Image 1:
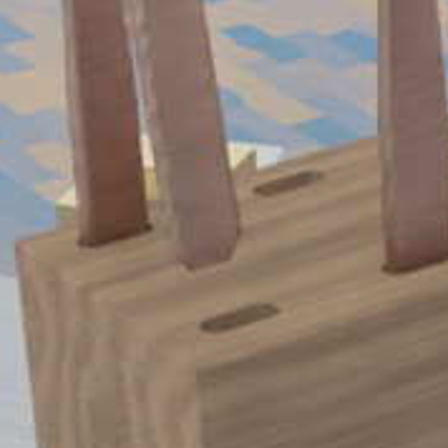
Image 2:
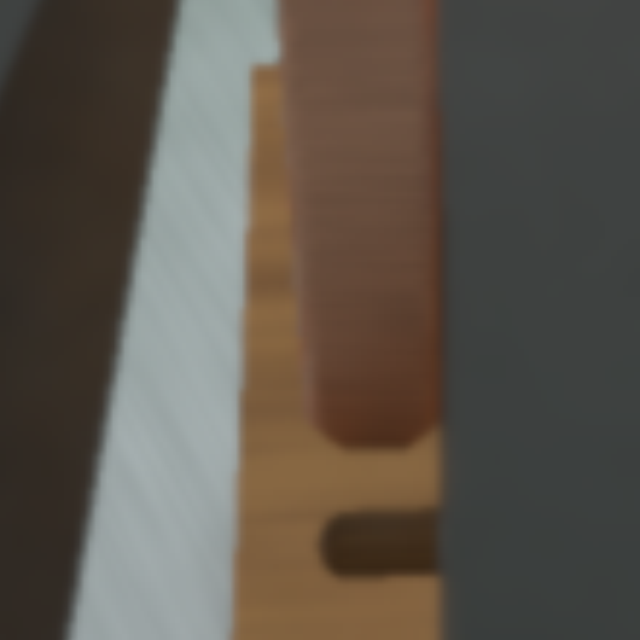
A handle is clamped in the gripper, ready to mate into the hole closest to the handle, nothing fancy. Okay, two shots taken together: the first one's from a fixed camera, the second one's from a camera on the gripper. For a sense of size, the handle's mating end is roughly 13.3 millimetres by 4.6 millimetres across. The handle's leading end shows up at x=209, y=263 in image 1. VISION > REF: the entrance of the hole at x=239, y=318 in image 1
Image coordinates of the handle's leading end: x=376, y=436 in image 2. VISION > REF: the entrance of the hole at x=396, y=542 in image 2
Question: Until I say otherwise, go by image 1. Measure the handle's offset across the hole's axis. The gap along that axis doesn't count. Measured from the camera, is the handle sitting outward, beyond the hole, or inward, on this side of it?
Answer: Outward

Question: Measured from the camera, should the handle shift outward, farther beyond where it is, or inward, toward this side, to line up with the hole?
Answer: Inward

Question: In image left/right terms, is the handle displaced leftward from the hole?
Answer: Yes

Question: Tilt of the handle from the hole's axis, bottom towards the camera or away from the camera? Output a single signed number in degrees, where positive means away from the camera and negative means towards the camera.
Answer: -8.8

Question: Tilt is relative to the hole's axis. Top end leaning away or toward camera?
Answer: away

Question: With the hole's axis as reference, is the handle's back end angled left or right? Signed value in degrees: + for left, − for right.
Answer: +5.0

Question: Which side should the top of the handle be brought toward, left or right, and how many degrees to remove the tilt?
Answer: Right, 5.0°
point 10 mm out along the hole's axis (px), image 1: x=234, y=263
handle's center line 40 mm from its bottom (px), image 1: x=168, y=27
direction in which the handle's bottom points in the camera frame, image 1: [0.15, 0.93, 0.33]
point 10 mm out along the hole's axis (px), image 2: x=394, y=492
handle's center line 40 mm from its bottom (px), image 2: x=363, y=123
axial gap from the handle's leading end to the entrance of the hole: 8 mm
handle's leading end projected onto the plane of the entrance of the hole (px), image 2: x=378, y=477
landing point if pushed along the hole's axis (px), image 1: x=212, y=308
